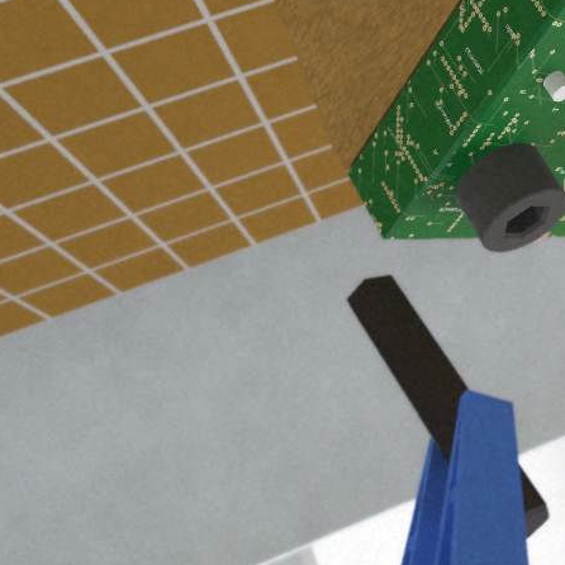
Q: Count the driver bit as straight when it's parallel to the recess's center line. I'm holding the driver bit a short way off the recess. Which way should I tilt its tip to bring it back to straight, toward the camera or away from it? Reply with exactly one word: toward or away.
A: toward

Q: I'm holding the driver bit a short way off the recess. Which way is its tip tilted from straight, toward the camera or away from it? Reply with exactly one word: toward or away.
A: away

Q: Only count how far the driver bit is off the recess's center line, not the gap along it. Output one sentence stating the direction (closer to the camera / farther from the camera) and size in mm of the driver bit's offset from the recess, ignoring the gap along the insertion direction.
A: The driver bit is 31.6 mm closer to the camera.

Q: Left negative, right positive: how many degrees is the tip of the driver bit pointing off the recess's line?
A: -5.5°

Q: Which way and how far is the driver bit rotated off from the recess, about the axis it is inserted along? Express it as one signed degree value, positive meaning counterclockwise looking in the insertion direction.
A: +11.4°

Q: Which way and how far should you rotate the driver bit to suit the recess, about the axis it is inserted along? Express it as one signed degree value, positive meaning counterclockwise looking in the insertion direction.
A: -11.4°

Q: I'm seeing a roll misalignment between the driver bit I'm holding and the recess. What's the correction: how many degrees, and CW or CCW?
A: 11.4° CW

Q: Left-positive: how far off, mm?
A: 32.3 mm

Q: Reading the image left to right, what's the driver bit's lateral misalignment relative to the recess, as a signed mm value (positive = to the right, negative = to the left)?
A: -32.3 mm
